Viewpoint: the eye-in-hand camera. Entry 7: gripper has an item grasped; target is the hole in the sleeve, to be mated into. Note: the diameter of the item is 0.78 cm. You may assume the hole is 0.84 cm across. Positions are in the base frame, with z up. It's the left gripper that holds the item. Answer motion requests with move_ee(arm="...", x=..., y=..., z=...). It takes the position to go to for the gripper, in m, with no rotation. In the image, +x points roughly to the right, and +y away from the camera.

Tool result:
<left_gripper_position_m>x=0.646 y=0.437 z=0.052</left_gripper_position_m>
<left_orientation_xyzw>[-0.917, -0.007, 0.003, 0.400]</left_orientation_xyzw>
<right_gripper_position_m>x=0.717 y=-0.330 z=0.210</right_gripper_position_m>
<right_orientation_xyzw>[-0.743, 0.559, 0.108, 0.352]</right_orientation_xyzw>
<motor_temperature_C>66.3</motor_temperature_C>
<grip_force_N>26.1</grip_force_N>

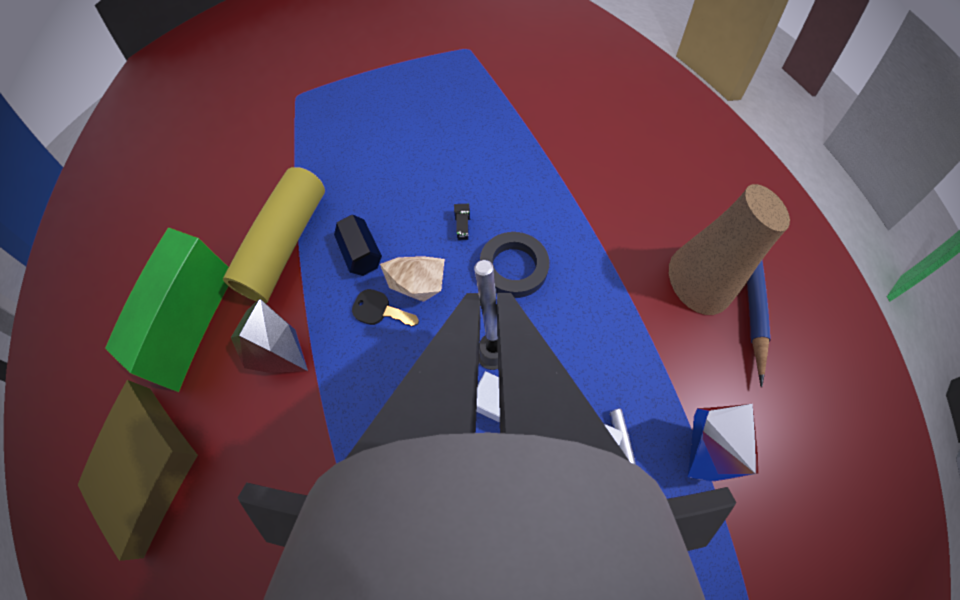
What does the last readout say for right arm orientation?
[-0.743, 0.559, 0.108, 0.352]
